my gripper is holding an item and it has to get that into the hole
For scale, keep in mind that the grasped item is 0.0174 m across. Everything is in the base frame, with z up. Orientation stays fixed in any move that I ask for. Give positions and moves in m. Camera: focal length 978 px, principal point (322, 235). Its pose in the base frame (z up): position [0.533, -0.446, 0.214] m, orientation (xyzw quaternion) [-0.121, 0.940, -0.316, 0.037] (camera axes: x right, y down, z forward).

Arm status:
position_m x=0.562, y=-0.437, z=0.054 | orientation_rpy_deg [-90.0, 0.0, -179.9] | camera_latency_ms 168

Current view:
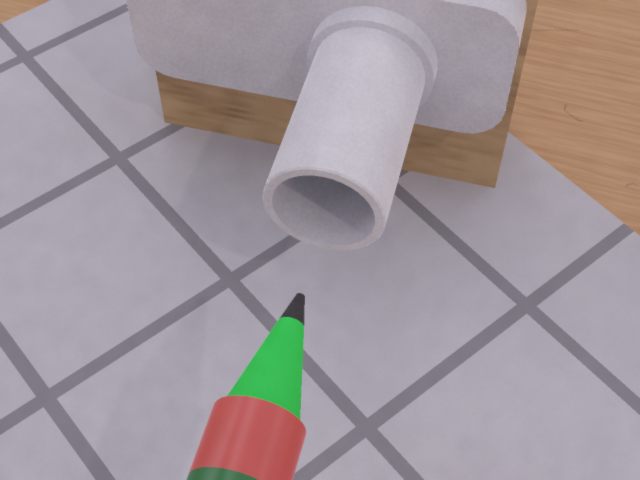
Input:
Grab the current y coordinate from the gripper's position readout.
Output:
-0.437 m
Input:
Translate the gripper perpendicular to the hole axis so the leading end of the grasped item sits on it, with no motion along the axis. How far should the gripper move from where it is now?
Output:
x=0.001, y=0.000, z=-0.002
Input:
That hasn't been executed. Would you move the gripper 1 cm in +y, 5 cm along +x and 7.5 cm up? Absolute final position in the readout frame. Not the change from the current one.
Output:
x=0.612, y=-0.427, z=0.129
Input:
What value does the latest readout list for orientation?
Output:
[-90.0, 0.0, -179.9]
